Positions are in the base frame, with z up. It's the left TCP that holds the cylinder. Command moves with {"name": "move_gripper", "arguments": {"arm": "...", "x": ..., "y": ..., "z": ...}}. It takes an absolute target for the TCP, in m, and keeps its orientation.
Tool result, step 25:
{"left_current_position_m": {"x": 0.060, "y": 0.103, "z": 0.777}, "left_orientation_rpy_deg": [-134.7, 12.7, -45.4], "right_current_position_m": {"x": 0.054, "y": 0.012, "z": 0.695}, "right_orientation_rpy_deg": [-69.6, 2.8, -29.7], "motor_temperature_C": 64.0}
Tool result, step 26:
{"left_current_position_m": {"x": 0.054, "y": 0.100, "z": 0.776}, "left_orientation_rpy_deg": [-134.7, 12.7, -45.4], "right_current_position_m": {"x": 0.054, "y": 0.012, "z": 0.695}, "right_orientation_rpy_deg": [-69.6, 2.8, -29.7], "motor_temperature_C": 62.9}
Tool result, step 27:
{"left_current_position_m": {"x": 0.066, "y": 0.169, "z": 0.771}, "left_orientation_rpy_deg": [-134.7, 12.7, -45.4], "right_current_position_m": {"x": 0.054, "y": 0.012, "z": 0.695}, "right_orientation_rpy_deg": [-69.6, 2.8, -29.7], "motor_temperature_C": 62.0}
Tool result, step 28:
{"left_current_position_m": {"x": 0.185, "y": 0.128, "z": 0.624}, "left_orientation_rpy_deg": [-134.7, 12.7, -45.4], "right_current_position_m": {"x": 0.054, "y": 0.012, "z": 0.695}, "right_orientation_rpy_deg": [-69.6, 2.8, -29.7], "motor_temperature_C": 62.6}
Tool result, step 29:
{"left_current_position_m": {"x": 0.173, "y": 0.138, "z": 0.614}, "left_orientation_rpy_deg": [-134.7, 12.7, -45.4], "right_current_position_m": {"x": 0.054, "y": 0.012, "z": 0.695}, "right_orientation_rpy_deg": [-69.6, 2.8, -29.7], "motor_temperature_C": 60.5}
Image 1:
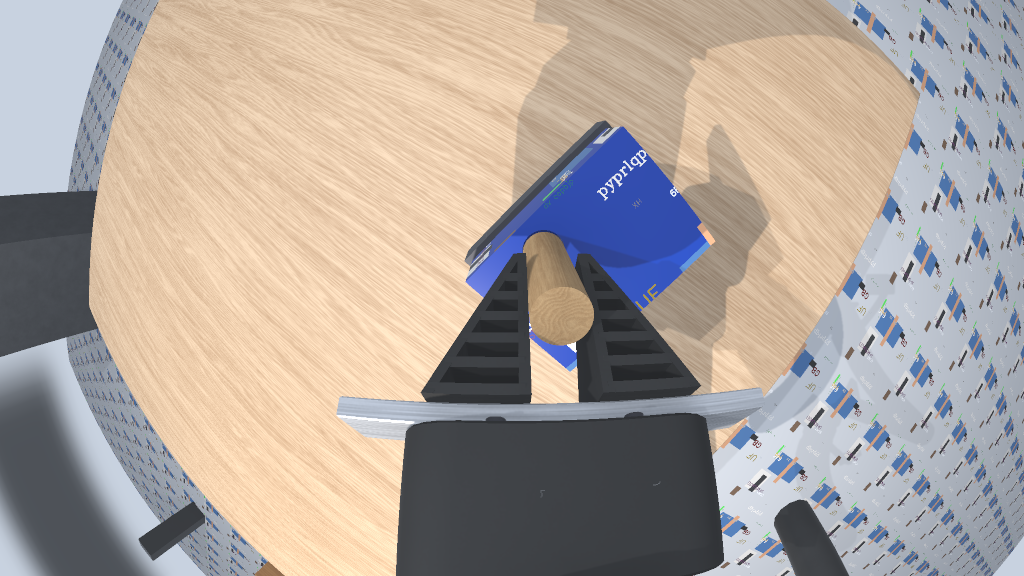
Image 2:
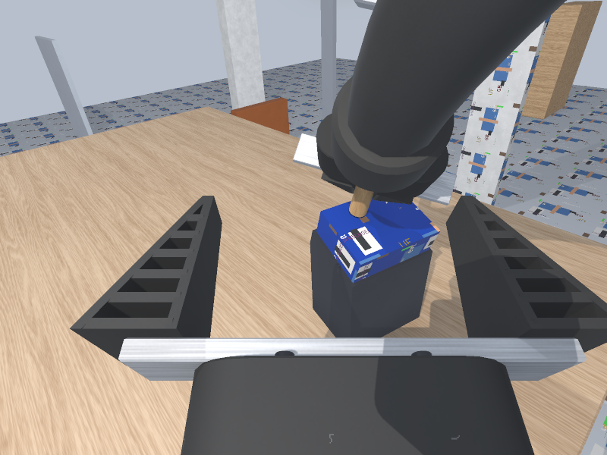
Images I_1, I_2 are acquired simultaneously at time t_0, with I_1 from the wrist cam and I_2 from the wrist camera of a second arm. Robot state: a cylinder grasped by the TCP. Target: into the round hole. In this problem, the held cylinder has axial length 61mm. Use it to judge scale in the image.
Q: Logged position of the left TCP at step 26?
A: {"x": 0.054, "y": 0.100, "z": 0.776}
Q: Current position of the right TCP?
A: {"x": 0.054, "y": 0.012, "z": 0.695}
